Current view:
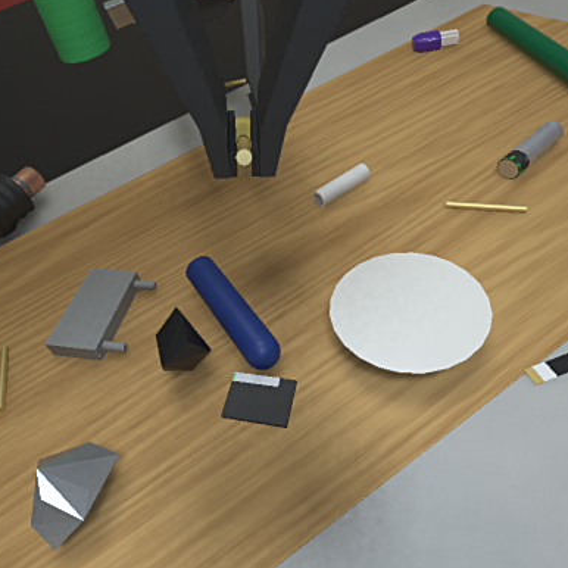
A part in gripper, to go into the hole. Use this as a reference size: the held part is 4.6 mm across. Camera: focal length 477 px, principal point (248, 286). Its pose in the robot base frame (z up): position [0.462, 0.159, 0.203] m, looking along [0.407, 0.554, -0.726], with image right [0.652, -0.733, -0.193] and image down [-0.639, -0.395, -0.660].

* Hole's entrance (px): (243, 141)
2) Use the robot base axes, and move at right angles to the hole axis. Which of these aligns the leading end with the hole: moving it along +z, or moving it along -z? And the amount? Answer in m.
-z, 0.0014 m
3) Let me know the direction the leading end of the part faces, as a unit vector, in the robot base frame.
[0.61, 0.67, -0.42]
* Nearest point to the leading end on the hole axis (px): (243, 147)
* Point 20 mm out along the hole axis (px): (243, 146)
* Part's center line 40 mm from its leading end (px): (244, 156)
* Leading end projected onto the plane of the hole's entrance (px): (243, 137)
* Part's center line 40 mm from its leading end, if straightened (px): (243, 156)
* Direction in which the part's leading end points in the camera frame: [-0.01, -0.38, 0.93]
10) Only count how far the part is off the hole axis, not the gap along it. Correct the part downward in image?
Yes
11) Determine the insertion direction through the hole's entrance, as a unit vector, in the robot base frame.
[0.61, 0.67, -0.42]
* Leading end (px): (243, 143)
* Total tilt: 0.0°
